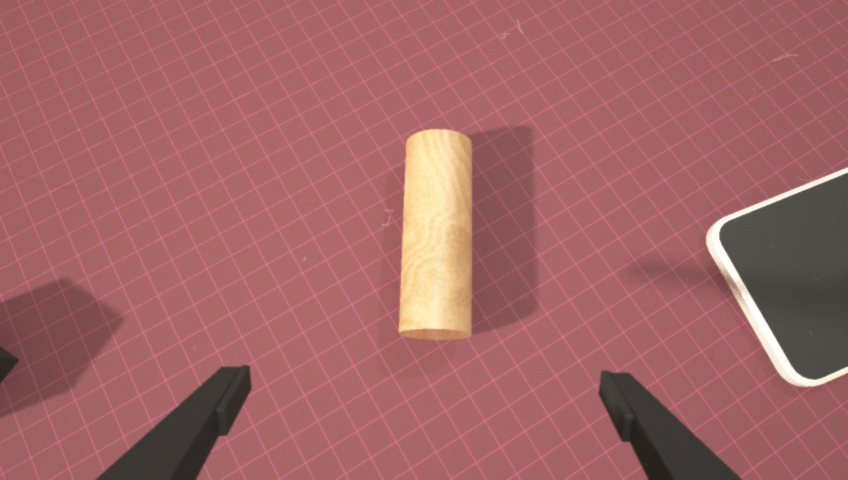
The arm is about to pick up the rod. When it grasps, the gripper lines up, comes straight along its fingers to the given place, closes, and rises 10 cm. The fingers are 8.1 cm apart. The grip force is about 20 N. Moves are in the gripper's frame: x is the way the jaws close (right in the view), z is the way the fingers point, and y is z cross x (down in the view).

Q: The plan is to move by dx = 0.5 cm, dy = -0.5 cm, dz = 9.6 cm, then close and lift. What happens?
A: It's held firmly, and lifts cleanly.

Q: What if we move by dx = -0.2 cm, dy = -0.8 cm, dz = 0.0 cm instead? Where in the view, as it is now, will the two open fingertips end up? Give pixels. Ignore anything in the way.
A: (240, 344) and (594, 349)

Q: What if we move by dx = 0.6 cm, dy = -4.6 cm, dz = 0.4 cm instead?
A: (267, 177) and (641, 182)

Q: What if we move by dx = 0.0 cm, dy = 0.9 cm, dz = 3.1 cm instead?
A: (284, 348) and (566, 352)

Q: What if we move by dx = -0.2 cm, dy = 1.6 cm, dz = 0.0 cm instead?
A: (247, 435) and (584, 440)

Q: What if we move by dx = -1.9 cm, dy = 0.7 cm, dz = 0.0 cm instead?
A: (175, 403) and (517, 408)

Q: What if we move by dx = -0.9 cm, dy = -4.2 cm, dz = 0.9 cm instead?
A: (210, 189) and (567, 193)

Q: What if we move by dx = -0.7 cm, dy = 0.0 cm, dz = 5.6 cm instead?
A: (280, 286) and (530, 289)

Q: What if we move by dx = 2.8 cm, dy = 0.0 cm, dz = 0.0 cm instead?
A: (373, 379) and (721, 384)
